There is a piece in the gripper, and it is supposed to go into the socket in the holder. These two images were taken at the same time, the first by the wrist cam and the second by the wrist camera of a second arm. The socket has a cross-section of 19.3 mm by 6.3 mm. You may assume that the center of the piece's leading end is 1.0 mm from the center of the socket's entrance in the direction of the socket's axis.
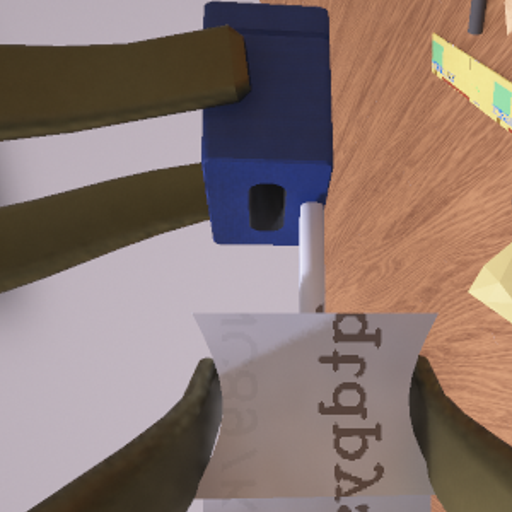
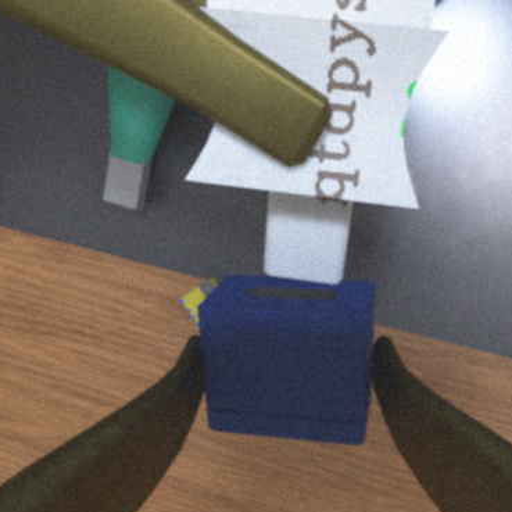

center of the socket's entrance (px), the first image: (266, 209)
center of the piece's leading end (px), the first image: (310, 217)
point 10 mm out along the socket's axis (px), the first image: (267, 263)
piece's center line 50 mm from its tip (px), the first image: (314, 505)
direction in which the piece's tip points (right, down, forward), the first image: [-0.02, -0.99, 0.13]
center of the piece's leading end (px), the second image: (302, 276)
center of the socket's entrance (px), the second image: (290, 293)
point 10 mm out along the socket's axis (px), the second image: (289, 244)
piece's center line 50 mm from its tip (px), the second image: (329, 7)
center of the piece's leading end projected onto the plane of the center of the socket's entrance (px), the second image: (302, 281)
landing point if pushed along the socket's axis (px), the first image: (310, 212)
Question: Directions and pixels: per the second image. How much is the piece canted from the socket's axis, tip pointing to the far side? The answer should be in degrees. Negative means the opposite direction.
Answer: 1
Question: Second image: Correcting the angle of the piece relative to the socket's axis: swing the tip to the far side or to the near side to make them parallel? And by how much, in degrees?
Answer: near side, 1°
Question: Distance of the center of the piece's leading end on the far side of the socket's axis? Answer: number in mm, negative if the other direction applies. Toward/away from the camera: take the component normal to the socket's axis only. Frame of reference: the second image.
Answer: 7
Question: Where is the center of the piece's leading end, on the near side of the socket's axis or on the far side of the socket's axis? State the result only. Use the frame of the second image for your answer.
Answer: far side
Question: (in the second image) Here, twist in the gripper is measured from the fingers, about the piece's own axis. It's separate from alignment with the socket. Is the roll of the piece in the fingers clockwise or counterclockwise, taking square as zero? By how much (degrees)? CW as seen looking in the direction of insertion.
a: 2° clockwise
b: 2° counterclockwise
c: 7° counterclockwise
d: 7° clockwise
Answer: a
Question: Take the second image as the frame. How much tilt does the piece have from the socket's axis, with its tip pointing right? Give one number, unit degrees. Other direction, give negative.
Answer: -6
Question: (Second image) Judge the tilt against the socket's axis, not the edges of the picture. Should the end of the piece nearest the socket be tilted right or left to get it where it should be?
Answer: right
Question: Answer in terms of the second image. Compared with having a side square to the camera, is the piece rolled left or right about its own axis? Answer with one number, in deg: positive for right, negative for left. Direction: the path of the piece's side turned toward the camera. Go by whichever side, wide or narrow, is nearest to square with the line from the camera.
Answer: -6
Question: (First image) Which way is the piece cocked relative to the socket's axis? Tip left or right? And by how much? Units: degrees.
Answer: 0°
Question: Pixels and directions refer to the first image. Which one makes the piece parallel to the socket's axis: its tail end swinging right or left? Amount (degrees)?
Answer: 0°
